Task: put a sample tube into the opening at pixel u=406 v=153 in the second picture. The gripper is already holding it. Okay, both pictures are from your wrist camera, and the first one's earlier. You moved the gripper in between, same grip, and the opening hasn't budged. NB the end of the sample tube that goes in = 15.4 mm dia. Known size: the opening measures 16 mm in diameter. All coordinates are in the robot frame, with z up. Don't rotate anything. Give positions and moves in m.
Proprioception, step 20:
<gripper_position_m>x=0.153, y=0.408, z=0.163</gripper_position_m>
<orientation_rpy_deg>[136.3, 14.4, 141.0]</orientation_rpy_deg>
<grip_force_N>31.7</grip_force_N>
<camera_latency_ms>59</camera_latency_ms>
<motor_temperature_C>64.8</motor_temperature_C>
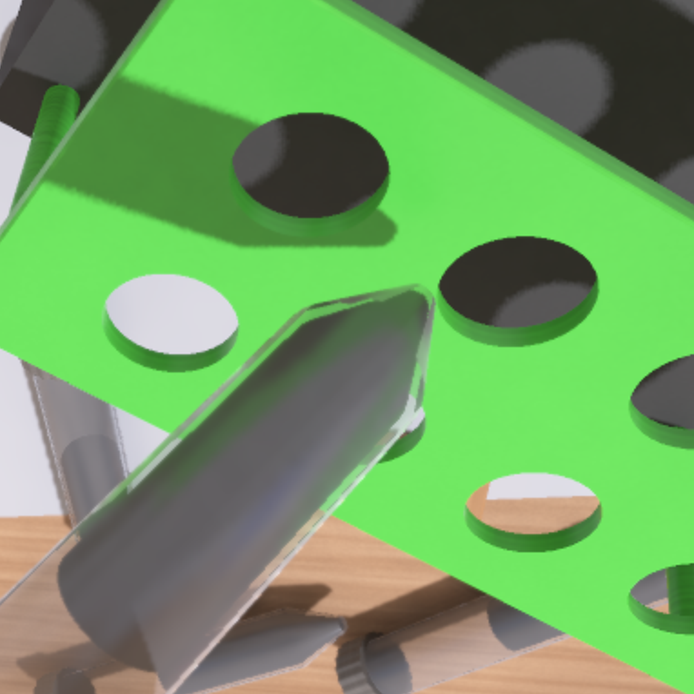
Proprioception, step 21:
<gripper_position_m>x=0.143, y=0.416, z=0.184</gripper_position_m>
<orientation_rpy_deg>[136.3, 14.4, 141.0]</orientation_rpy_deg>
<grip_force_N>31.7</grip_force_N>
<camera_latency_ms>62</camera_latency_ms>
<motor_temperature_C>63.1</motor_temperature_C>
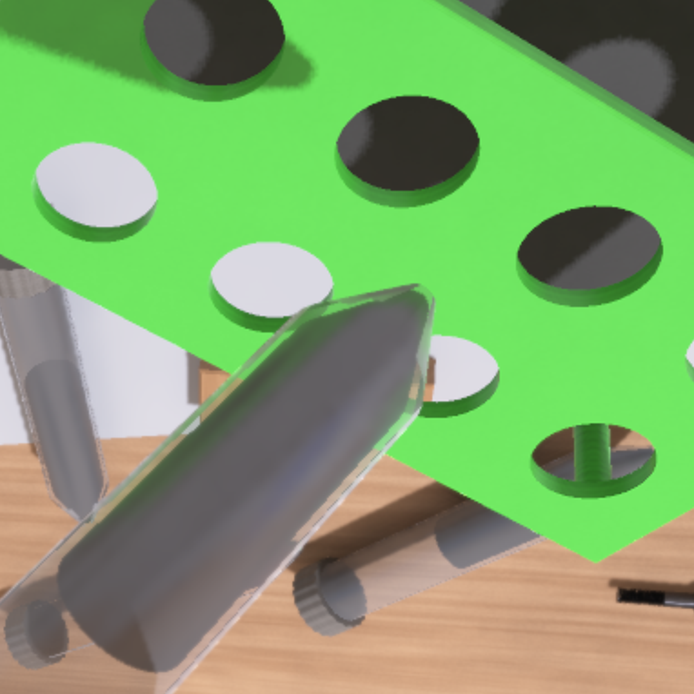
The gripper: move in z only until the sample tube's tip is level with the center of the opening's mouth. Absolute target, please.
x=0.143, y=0.416, z=0.156
